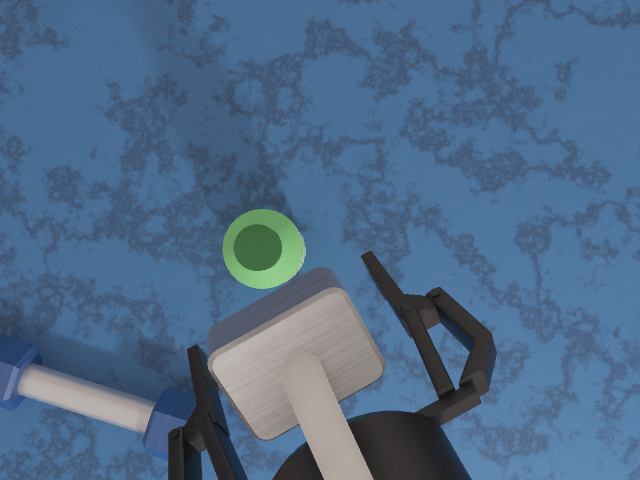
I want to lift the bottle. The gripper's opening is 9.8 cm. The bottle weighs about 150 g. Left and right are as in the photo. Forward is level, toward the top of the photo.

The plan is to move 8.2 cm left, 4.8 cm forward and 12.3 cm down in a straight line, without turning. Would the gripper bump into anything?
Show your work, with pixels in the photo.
Path of the gripper's tip: (284, 308) to (181, 230)
Height above the table: 15.8 cm to 3.5 cm
After 8.1 cm, a finger hits the bottle at (295, 234).
Answer: Yes.
